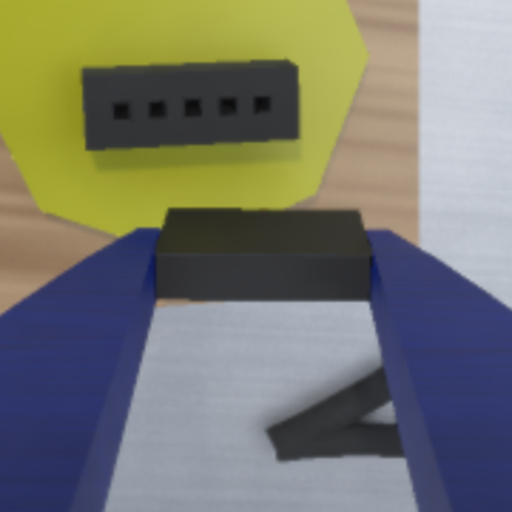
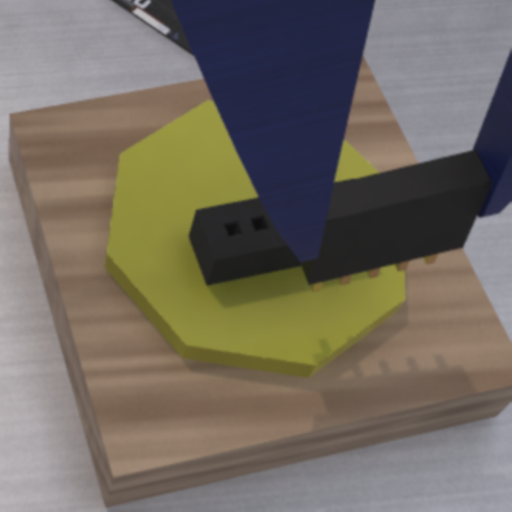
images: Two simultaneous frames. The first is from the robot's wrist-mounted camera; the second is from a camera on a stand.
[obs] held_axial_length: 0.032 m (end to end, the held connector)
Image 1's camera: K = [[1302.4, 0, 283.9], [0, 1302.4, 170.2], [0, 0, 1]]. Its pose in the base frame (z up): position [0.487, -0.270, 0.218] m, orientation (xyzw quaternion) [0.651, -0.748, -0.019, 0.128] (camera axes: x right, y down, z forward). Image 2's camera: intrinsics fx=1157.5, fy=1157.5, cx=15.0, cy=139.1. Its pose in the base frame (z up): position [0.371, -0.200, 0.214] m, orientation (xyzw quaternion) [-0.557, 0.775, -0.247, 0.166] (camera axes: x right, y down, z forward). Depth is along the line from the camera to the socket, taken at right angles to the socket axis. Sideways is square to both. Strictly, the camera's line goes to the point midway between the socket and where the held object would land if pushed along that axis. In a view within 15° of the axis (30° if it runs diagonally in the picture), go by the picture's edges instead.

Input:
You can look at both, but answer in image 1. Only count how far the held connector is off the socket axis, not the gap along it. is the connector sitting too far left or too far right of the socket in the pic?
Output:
too far right
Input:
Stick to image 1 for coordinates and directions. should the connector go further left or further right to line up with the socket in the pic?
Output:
further left
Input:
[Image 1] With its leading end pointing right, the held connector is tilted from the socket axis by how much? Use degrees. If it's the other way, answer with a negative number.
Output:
9
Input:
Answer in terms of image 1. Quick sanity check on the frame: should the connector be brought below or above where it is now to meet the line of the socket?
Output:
Above
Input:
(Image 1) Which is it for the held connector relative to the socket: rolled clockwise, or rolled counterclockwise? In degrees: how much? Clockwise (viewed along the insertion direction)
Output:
clockwise, 2°
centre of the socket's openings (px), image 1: (193, 108)
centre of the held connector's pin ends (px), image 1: (263, 213)
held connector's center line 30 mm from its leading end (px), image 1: (263, 274)
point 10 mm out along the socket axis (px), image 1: (200, 119)
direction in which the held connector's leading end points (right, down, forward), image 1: [-0.01, -0.22, 0.98]
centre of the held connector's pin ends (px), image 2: (372, 273)
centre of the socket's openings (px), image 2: (286, 218)
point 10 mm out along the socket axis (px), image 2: (298, 188)
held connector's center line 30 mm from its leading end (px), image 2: (397, 190)
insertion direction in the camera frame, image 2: [-0.02, 0.57, 0.82]
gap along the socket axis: 3 mm
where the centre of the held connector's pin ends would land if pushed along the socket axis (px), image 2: (367, 281)
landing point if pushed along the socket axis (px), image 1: (260, 208)
